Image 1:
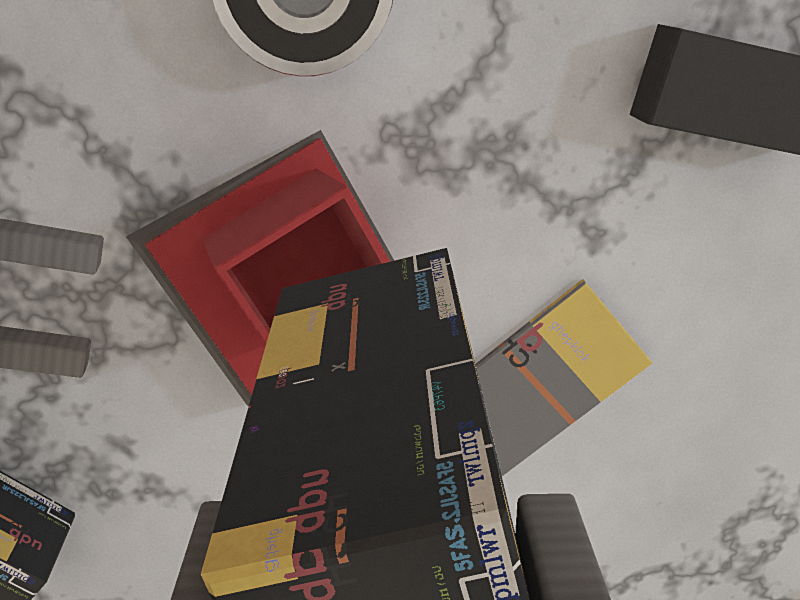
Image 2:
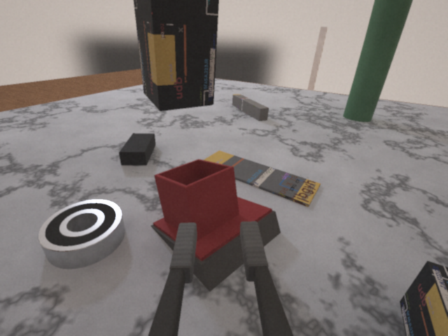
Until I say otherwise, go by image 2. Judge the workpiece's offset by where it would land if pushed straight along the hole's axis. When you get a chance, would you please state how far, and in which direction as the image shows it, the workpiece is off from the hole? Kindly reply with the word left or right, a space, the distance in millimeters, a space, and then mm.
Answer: left 1.8 mm
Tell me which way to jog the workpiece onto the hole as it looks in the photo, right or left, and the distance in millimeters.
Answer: Right, 1.8 millimeters
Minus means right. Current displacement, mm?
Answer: 1.8 mm
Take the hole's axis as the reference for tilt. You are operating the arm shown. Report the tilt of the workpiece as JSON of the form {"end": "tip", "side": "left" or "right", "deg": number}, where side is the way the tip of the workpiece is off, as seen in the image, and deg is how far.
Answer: {"end": "tip", "side": "left", "deg": 8.2}
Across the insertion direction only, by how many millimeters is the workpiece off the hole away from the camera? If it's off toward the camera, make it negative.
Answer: +2.9 mm
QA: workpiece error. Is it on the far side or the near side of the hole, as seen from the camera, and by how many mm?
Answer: Far side, 2.9 mm
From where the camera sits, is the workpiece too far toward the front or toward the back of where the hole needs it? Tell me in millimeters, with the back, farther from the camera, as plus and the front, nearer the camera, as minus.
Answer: +2.9 mm
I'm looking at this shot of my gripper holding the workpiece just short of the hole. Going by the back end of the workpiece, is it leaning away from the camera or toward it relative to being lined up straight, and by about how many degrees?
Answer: Toward the camera, 16.3°
